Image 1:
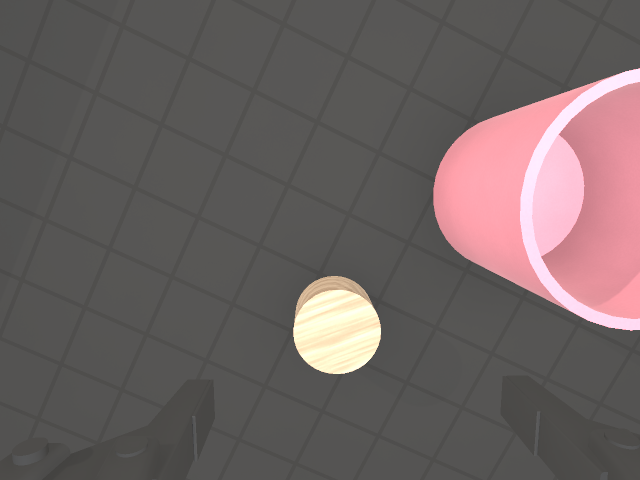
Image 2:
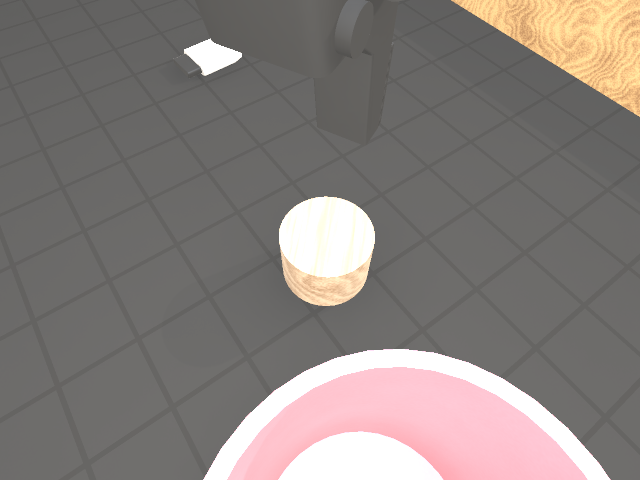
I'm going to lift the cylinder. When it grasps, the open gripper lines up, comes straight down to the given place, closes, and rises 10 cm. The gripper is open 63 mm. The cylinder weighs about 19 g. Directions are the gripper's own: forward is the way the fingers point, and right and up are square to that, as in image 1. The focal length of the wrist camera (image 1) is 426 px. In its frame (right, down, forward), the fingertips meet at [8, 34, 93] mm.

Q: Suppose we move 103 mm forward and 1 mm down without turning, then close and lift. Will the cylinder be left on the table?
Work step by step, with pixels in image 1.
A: Open fingertips: [264, 285] and [401, 284]
Their height above the table: 16 mm
Way in: clear.
The fingers overlap it by 11 mm from their tips.
They meet a corner or a slope.
That's too steep for friction to hold.
Answer: Yes
